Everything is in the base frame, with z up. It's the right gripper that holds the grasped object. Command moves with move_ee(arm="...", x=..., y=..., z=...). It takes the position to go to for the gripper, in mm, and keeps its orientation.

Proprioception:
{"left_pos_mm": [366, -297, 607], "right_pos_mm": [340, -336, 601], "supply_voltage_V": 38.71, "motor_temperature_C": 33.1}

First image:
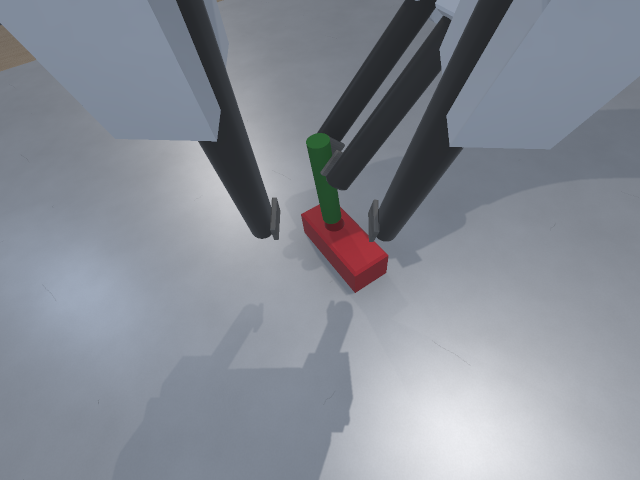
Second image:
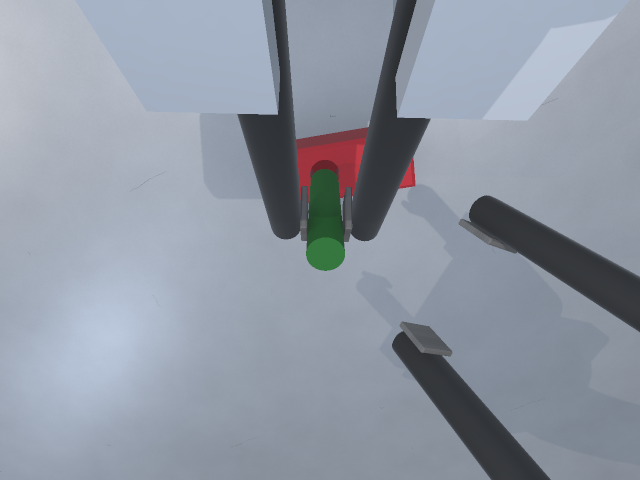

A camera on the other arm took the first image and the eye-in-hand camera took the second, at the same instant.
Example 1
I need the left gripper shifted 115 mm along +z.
move_ee(arm="left", x=366, y=-297, z=722)

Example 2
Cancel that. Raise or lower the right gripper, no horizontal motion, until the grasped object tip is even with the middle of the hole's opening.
move_ee(arm="right", x=340, y=-336, z=593)
